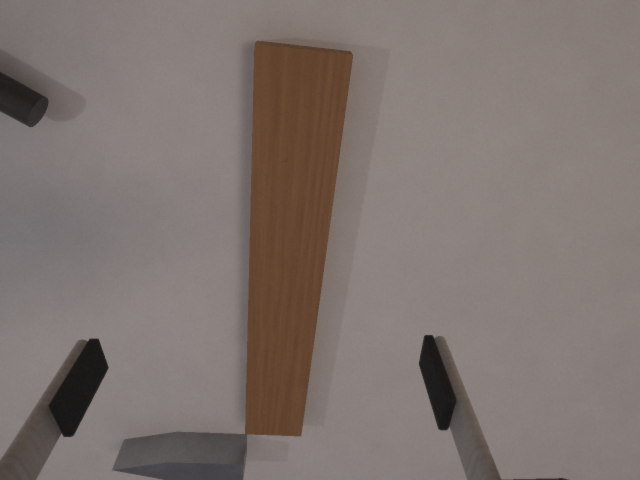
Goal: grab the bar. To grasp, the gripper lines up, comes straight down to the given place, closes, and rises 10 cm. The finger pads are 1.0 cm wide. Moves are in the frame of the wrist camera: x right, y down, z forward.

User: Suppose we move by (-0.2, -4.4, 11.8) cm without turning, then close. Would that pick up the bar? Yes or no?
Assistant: No
